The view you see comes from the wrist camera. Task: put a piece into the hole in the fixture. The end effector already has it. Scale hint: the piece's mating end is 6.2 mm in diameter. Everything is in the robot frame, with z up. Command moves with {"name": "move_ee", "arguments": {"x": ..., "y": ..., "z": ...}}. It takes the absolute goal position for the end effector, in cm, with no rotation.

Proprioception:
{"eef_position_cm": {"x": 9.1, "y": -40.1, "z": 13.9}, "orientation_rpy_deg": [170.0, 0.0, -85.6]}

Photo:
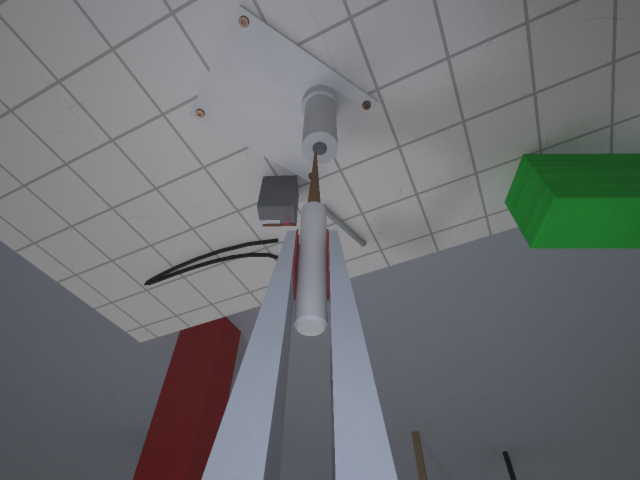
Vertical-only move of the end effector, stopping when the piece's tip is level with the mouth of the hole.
{"name": "move_ee", "arguments": {"x": 9.1, "y": -40.1, "z": 13.2}}

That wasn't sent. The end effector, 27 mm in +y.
{"name": "move_ee", "arguments": {"x": 9.1, "y": -37.4, "z": 13.9}}

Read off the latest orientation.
[170.0, 0.0, -85.6]
